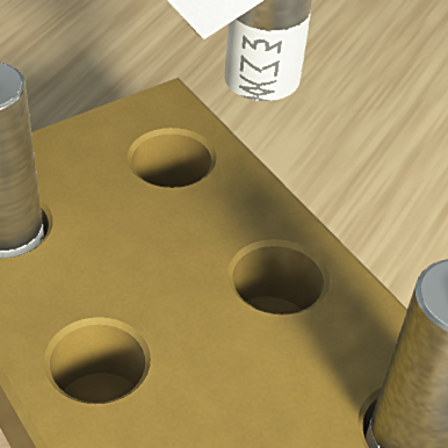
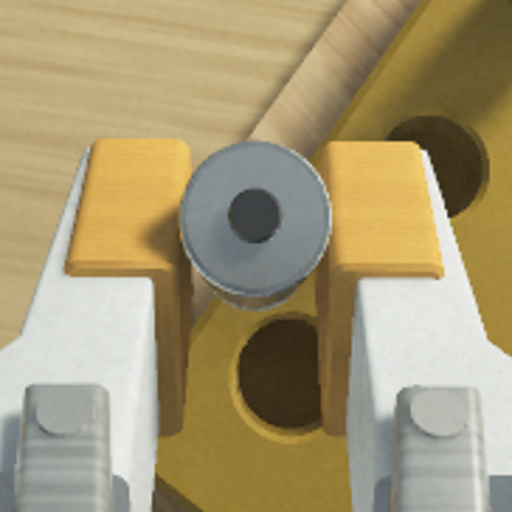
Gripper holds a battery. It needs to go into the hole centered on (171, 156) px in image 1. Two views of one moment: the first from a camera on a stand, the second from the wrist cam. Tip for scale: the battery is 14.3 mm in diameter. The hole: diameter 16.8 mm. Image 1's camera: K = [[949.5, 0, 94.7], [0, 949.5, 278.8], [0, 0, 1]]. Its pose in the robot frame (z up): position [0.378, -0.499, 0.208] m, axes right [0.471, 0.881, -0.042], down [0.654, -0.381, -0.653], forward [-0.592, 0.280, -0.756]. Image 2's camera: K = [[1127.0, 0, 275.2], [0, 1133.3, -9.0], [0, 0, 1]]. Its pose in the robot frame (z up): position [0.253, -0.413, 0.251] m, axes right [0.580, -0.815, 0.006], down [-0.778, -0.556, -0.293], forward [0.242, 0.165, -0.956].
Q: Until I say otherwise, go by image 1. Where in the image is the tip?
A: (261, 78)

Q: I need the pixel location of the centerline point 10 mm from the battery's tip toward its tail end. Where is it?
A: (266, 34)

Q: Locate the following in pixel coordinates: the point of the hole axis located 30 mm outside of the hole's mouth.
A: (174, 35)

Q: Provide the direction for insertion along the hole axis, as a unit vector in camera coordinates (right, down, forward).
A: [0.04, 0.65, 0.76]

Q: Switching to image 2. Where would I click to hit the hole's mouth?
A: (291, 376)

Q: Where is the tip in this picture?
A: (254, 256)

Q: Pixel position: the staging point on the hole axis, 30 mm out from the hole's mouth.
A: (295, 384)

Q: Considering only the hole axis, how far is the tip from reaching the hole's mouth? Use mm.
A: 21.3 mm

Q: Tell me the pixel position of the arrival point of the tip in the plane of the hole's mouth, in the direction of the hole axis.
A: (256, 266)

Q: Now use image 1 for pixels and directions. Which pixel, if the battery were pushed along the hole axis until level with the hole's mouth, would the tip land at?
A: (252, 162)

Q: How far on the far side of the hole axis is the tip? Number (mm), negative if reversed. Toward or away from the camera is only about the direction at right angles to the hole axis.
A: -0.3

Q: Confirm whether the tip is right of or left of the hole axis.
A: right

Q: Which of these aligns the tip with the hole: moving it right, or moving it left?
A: left

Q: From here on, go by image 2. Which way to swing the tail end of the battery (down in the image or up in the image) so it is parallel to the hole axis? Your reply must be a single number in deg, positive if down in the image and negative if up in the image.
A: 0
